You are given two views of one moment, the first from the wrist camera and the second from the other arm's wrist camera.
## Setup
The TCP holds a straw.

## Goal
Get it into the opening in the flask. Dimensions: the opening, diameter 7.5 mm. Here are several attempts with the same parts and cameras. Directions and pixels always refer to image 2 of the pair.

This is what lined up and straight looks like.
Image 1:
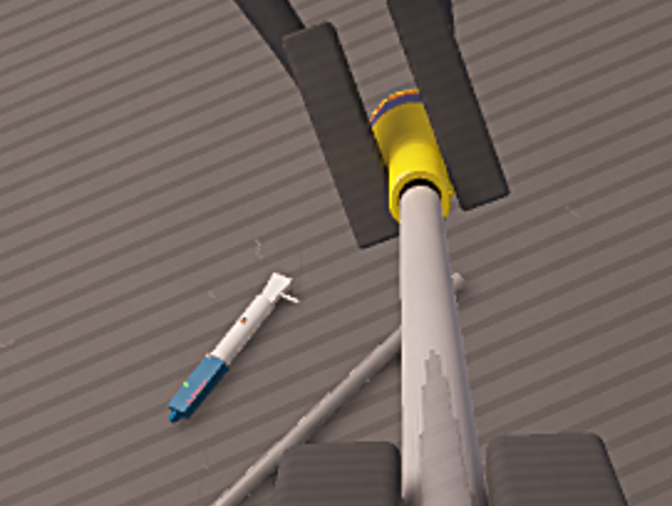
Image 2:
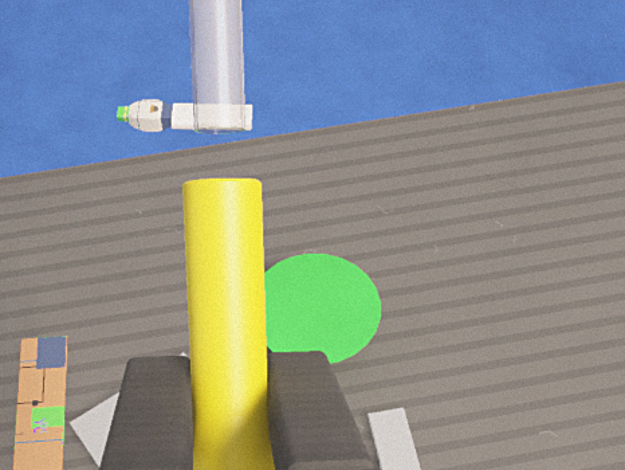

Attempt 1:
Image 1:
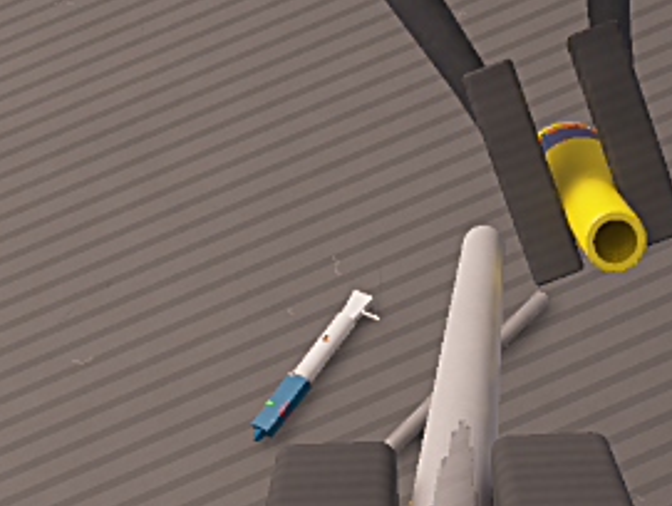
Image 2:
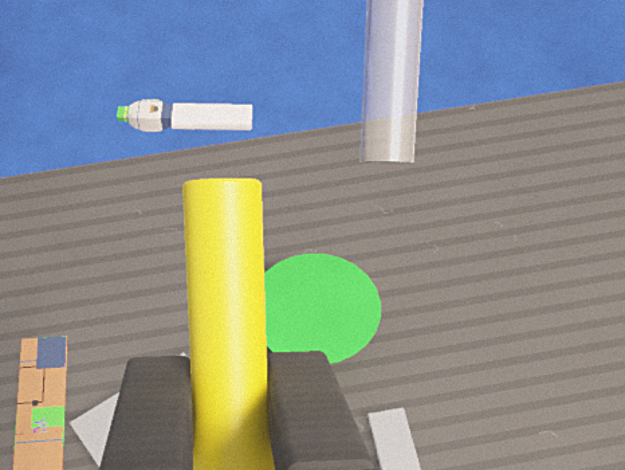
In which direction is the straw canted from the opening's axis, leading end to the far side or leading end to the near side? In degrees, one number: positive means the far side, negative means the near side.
+3
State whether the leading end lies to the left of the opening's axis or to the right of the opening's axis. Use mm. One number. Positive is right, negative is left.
+21
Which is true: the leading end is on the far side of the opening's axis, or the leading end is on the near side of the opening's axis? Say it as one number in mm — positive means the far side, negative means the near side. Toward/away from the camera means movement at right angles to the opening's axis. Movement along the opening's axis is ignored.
-5

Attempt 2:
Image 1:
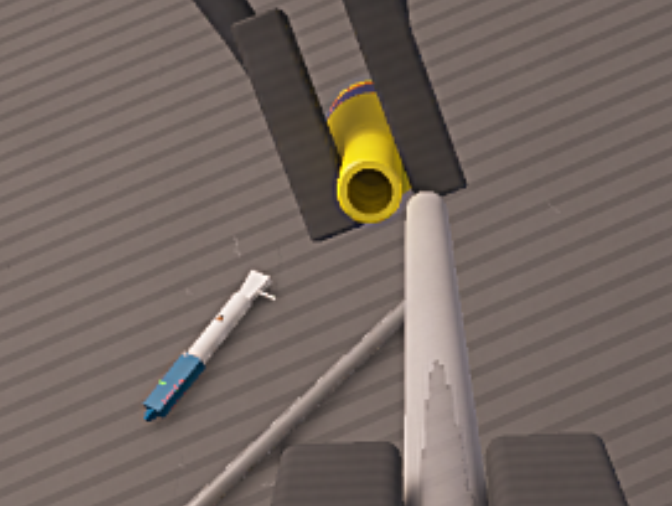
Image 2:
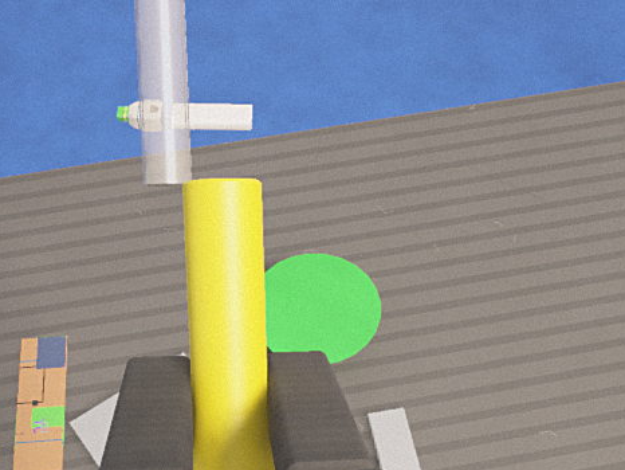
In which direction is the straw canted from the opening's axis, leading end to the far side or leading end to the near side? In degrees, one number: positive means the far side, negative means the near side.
0
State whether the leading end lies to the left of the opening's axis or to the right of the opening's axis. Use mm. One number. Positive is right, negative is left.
-7
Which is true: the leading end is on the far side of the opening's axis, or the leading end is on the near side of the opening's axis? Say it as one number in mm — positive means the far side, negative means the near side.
+6
